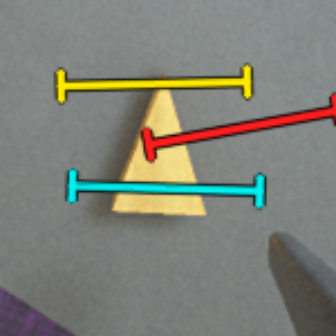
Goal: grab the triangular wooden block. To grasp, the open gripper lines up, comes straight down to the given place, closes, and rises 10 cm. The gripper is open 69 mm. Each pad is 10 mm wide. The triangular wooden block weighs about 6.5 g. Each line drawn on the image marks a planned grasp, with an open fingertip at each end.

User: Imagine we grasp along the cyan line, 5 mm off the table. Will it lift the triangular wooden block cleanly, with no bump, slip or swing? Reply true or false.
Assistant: true
